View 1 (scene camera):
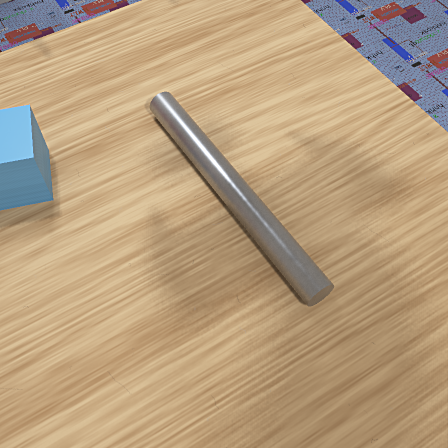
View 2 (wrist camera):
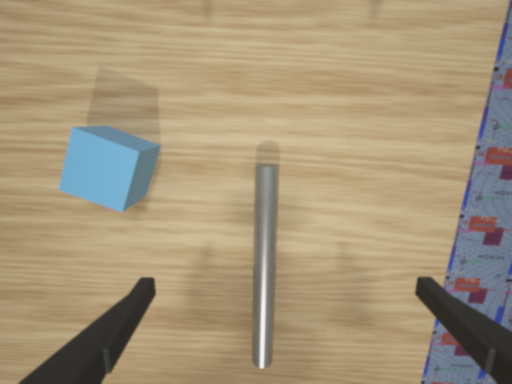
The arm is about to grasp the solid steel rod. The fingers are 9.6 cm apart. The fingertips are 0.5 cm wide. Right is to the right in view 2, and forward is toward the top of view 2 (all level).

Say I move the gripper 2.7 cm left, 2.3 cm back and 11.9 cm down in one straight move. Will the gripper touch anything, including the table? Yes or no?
No

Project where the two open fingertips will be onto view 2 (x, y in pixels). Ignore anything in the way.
(174, 227) and (296, 226)

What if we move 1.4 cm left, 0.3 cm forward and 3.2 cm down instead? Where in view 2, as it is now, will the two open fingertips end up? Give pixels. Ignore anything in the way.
(148, 242) and (350, 241)
